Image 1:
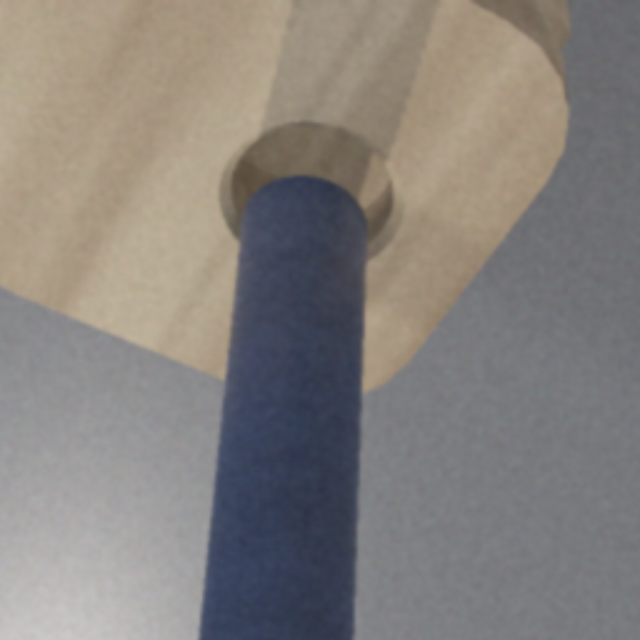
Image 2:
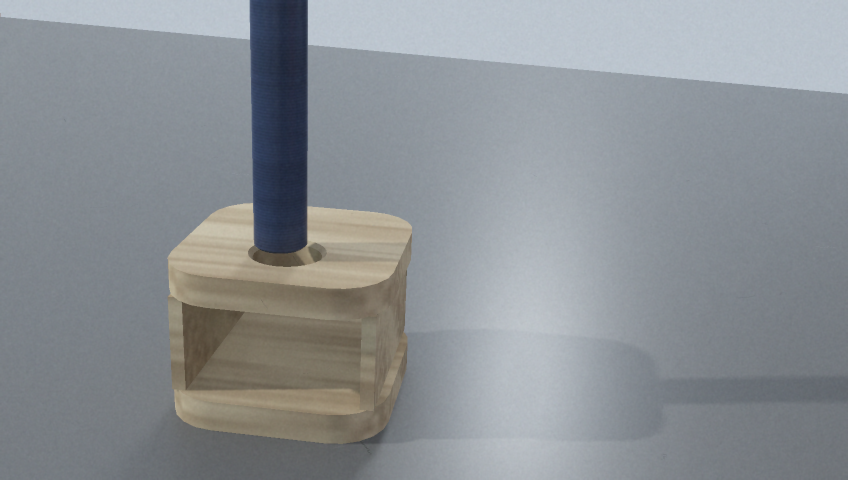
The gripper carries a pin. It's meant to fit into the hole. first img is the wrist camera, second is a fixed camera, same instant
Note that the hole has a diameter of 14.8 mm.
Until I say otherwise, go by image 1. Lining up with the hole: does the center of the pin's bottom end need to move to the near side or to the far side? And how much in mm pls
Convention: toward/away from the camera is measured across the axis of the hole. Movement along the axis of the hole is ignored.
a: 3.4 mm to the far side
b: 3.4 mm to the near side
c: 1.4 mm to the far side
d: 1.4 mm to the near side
d
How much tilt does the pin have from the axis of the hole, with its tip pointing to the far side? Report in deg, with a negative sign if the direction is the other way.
-0.1
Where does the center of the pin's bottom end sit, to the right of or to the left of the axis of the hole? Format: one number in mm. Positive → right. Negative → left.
-0.5
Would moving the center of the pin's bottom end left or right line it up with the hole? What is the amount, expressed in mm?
right, 0.5 mm
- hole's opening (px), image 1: (312, 201)
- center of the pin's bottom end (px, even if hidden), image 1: (305, 223)
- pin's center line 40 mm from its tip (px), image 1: (282, 555)
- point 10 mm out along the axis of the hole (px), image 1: (307, 273)
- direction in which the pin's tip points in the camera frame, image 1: [0.00, -0.79, 0.61]
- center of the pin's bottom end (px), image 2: (280, 245)
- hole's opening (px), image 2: (287, 252)
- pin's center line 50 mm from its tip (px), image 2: (278, 7)
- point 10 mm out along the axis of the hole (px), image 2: (287, 207)
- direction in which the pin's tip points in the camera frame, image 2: [-0.04, 0.94, 0.35]
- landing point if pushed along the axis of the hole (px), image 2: (280, 251)
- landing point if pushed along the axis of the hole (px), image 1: (305, 213)
